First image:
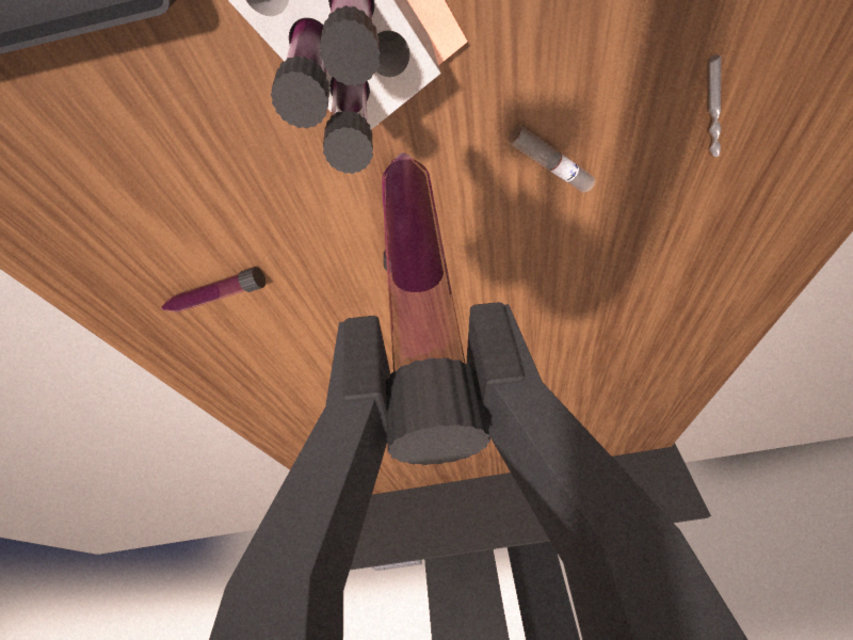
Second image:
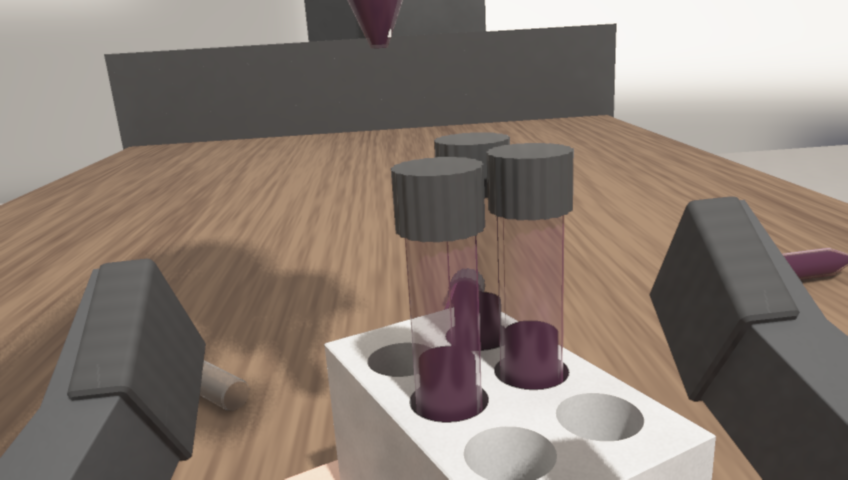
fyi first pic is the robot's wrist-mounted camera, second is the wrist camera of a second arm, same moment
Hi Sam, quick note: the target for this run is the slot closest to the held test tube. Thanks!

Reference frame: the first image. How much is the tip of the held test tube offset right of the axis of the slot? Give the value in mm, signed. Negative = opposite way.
0.4
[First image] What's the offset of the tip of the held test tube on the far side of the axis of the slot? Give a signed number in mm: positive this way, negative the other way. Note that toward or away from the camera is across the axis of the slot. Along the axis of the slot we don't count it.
4.5
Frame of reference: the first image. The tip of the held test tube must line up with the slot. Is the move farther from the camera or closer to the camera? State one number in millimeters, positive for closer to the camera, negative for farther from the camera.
4.5
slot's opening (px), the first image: [389, 54]
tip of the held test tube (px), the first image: [403, 158]
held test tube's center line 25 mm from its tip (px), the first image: [408, 198]
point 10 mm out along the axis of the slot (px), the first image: [390, 62]
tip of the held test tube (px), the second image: [379, 48]
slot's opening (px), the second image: [402, 358]
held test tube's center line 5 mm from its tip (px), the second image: [377, 27]
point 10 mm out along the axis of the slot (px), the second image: [400, 327]
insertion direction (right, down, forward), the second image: [0.06, 0.95, 0.31]
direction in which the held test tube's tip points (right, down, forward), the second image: [0.06, 0.95, 0.31]
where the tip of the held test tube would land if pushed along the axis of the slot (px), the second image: [402, 351]
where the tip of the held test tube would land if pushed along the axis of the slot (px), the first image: [391, 64]
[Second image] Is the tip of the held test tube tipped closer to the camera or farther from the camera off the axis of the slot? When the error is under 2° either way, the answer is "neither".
neither
